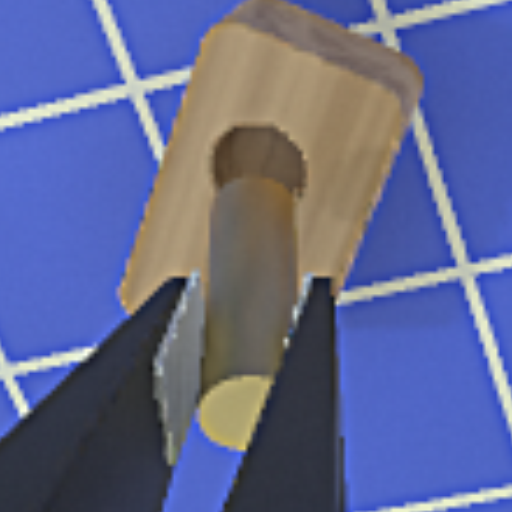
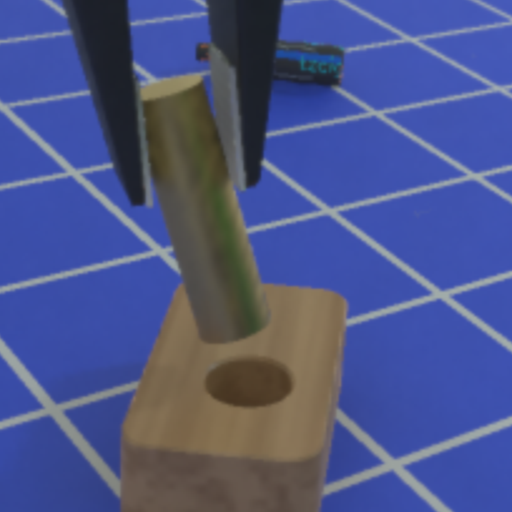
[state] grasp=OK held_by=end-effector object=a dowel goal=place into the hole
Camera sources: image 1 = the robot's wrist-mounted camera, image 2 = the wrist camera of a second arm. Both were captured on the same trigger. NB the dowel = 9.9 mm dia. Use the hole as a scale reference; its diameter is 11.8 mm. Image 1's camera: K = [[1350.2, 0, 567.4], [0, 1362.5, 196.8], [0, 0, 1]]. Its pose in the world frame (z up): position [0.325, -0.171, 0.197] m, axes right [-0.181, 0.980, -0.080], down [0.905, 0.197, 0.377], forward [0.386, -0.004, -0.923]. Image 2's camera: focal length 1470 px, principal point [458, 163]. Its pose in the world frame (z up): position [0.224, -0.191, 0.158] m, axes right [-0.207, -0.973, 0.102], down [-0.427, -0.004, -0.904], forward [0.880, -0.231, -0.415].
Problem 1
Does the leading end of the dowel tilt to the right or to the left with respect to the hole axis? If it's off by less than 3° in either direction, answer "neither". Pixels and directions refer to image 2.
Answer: right
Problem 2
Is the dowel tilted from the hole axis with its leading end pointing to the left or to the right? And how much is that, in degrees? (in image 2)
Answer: right, 18°
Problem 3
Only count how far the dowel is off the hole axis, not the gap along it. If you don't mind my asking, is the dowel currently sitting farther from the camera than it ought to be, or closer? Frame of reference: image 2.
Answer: farther
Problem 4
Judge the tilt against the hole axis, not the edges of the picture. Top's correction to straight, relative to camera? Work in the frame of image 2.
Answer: 9° toward the camera.
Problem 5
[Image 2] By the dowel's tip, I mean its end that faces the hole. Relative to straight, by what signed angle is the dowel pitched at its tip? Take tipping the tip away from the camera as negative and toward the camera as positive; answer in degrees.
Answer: +9°
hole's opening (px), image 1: [257, 170]
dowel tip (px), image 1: [253, 211]
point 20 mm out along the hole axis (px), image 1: [204, 237]
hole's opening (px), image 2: [248, 380]
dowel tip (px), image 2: [235, 326]
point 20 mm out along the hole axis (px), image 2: [255, 250]
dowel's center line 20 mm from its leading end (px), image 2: [195, 189]
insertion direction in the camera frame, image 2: [-0.10, 0.90, 0.41]
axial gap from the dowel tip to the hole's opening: 7.3 mm
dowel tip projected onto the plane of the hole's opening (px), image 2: [233, 373]
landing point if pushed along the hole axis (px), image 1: [271, 187]
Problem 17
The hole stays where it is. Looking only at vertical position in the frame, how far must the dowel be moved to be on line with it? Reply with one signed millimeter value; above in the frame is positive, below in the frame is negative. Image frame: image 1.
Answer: +2.2 mm
